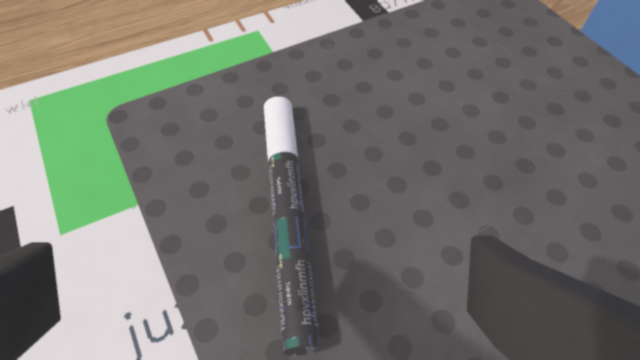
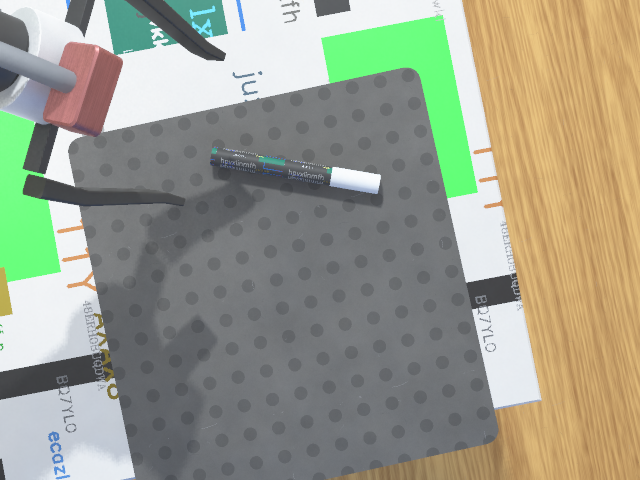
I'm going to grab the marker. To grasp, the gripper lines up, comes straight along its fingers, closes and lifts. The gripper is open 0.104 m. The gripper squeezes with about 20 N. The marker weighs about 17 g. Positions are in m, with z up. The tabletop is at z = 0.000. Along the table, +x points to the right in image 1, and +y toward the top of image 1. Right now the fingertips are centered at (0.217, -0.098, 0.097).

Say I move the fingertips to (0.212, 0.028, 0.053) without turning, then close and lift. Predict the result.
The fingers miss it, and close on air.

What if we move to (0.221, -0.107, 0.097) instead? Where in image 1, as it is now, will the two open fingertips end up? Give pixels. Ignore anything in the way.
(56, 321) and (488, 312)

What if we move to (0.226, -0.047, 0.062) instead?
(166, 188) and (439, 184)

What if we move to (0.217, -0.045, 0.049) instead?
(154, 200) and (410, 197)

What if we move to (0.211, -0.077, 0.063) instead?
(104, 261) and (411, 256)

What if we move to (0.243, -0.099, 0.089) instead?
(168, 297) and (554, 290)

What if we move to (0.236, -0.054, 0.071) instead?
(185, 191) and (476, 188)
